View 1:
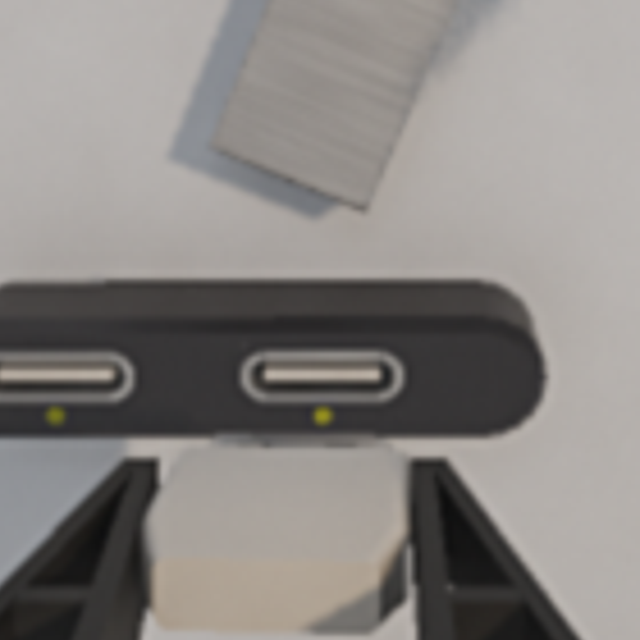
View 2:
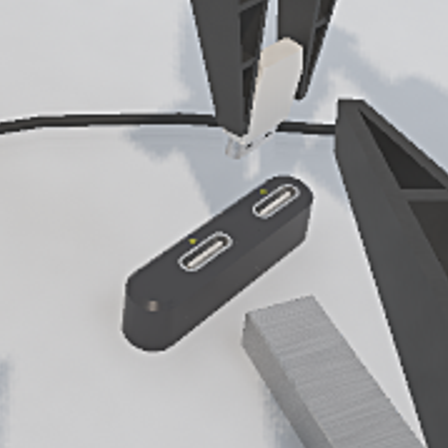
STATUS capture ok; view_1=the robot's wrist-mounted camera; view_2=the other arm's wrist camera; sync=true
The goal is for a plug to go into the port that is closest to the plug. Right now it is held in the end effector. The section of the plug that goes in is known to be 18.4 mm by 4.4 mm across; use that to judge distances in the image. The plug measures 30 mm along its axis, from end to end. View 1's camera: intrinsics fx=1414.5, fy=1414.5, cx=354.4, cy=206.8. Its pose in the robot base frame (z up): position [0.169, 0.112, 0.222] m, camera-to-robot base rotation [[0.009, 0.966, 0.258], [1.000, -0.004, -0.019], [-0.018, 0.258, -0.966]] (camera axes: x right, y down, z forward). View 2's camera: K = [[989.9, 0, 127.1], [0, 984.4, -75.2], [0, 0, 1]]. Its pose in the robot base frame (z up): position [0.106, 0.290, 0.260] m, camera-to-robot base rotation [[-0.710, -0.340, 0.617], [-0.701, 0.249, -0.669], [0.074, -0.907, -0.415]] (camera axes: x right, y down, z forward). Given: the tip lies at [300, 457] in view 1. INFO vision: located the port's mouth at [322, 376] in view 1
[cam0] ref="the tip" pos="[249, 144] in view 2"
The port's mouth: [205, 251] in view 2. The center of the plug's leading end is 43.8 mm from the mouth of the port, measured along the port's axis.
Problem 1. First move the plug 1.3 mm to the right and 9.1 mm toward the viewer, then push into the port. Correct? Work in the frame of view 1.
No. That move goes the wrong way. Swing the plug's back end 2 deg to the right and 5 deg away from the viewer, pivoting on its tip. Move the plug 1.3 mm to the right and 9.1 mm away from the viewer. Then push it straight in.
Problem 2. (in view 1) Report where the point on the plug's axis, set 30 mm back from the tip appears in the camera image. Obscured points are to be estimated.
[266, 594]
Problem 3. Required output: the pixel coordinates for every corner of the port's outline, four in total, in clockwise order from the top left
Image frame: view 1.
[248, 358], [395, 358], [395, 394], [249, 394]
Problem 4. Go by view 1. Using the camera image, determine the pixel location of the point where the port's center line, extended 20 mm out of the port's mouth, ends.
[315, 442]
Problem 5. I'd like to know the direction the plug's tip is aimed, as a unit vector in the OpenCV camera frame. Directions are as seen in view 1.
[0.04, -0.16, 0.99]
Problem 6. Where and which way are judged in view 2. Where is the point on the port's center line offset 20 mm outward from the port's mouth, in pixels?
[213, 197]
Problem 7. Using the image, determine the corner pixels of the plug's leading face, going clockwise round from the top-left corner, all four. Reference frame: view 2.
[222, 152], [264, 128], [276, 136], [234, 162]
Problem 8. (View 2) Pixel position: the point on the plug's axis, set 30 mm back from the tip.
[275, 53]
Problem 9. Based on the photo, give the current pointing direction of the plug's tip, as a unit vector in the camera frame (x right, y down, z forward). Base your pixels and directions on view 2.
[-0.16, 0.88, 0.46]
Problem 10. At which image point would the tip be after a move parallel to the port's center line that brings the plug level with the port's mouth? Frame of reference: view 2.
[230, 268]
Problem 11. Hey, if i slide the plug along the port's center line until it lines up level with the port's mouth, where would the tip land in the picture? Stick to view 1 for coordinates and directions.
[319, 307]
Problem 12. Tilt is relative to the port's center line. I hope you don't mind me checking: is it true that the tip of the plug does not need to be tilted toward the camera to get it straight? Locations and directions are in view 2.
No
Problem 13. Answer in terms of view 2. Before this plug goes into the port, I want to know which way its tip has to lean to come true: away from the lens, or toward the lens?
Toward the lens
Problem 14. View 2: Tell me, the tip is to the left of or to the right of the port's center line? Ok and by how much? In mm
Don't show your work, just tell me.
Right, 7.8 mm
